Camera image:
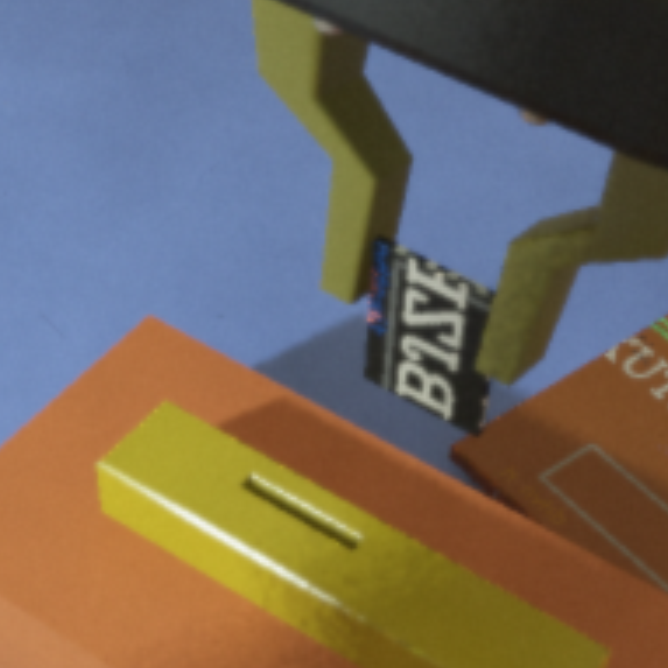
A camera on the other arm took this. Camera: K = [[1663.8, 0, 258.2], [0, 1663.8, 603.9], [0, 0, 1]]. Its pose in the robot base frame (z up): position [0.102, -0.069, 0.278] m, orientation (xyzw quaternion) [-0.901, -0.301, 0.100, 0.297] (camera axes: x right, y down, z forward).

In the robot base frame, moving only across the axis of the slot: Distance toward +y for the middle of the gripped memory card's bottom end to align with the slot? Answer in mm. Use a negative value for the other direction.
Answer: -21
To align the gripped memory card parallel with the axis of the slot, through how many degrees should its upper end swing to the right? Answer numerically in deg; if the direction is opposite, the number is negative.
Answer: 0
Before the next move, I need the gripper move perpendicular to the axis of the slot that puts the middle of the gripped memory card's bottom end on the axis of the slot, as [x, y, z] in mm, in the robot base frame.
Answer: [-10.9, -21.0, 0.0]
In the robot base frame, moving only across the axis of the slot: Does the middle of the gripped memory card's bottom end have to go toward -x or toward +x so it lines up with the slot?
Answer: -x
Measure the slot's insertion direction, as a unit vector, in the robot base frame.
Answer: [0.00, 0.00, -1.00]
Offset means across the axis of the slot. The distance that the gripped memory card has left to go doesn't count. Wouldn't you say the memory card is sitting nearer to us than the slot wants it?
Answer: No
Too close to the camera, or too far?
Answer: Too far.
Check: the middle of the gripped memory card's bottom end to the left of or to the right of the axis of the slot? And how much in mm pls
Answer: right, 20 mm
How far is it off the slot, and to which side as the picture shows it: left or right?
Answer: 20 mm to the right
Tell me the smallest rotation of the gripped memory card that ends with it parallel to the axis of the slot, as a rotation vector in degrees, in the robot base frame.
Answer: [0, 0, 0]
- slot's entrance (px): [301, 511]
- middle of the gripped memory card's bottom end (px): [422, 404]
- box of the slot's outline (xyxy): [240, 474, 363, 550]
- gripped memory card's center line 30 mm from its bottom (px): [437, 277]
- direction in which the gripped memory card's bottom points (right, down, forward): [0.00, 0.59, 0.80]
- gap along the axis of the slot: 17 mm
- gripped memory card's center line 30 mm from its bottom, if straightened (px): [437, 277]
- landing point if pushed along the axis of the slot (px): [415, 469]
